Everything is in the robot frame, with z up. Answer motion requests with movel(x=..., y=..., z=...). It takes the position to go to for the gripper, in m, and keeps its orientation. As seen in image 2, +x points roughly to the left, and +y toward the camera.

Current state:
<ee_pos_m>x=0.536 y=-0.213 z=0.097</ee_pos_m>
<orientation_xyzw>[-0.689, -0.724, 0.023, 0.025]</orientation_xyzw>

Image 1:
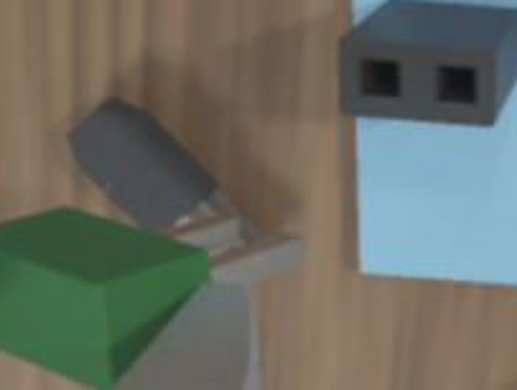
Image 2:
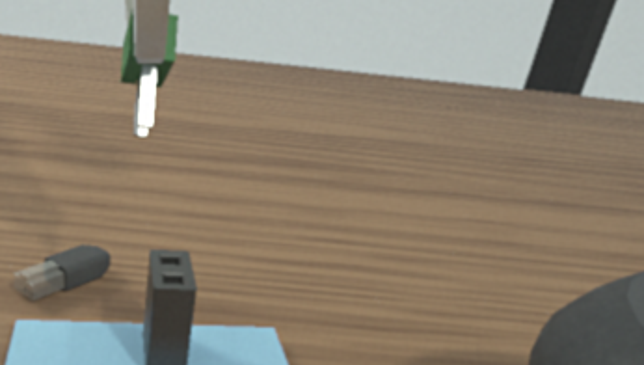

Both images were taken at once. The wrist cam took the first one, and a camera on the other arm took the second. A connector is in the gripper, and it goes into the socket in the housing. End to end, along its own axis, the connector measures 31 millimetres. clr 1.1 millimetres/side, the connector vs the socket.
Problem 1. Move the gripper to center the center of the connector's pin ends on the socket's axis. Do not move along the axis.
movel(x=0.525, y=-0.201, z=0.097)

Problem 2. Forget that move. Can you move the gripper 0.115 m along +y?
movel(x=0.536, y=-0.098, z=0.097)
